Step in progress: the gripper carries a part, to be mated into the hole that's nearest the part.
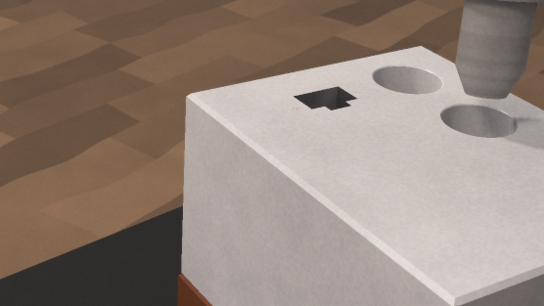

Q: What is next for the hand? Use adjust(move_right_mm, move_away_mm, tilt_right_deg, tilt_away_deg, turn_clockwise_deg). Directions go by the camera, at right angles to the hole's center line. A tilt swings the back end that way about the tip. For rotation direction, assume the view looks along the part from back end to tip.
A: adjust(-0.2, 3.6, 3, -13, 0)
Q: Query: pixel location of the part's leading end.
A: (485, 94)
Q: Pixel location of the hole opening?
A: (479, 120)
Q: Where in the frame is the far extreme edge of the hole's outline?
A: (482, 105)
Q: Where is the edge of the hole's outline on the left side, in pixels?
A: (441, 113)
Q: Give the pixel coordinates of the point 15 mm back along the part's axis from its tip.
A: (498, 17)
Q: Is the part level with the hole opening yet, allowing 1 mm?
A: No
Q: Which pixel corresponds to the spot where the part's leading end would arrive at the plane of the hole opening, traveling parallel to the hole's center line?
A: (478, 127)
